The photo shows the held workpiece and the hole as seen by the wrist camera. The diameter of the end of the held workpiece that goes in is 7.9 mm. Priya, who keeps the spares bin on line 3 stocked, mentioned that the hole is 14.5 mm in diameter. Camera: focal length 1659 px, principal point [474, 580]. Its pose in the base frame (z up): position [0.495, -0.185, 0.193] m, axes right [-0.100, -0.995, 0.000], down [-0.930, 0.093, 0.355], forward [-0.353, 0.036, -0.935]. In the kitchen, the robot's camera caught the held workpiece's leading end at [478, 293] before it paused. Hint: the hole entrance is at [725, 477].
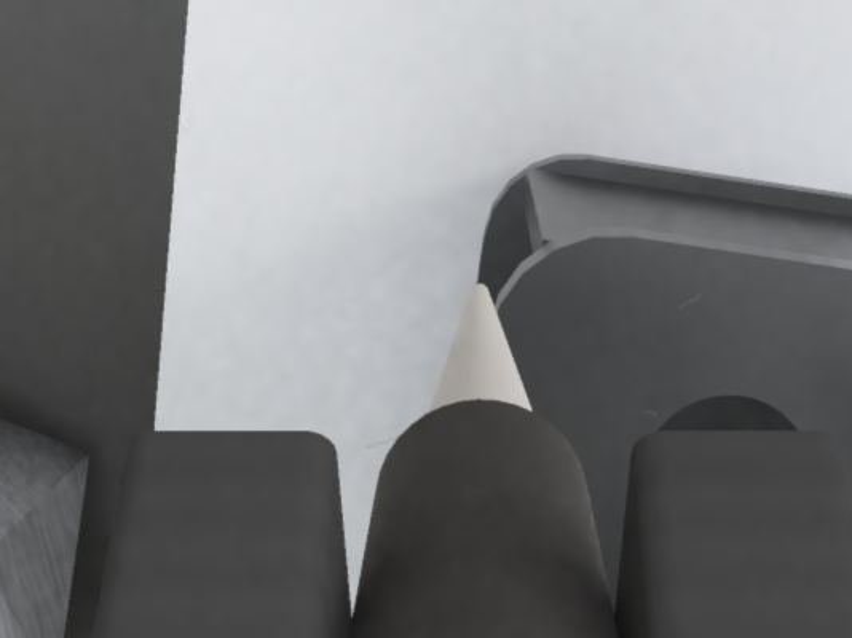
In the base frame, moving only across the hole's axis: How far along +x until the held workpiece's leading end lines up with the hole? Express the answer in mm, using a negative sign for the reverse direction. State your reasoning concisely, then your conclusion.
Move right ≈ 21.1 mm, along [-0.10, -0.99, 0.00]
Move toward the bottom of the picture ≈ 16.2 mm, along [-0.99, 0.10, 0.00]
x: 21.1 × -0.1 + 16.2 × -0.99 = -18.1 mm
Final answer: -18.1
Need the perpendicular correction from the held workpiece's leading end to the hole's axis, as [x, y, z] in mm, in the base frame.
[-18.2, -19.4, 0.0]
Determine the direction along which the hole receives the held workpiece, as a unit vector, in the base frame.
[0.00, 0.00, -1.00]
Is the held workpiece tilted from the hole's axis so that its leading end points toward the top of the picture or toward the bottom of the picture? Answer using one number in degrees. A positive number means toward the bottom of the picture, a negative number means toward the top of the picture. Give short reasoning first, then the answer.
Leading end at [478, 293]
50 mm back along its center line: [481, 474]
If it were straight, that would be at [481, 474]
The difference has a component of 0.0 px toward the top of the picture
At about 18.01 px/mm, that's 0.0 / 18.01 = 0.0 mm
Its rear end leans asin(0.0 / 50) = 0° that way
Final answer: 0
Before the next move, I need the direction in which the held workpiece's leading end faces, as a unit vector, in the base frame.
[0.00, 0.00, -1.00]
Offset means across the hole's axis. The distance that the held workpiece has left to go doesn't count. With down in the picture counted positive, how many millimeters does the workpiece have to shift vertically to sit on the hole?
16.2 mm
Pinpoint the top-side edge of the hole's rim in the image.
[729, 395]
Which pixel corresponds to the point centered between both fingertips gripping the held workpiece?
[483, 606]
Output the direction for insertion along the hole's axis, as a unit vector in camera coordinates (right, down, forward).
[0.00, -0.36, 0.93]
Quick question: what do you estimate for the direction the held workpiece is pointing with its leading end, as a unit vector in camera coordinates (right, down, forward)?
[0.00, -0.36, 0.93]
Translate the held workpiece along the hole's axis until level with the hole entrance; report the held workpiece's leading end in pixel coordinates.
[478, 289]
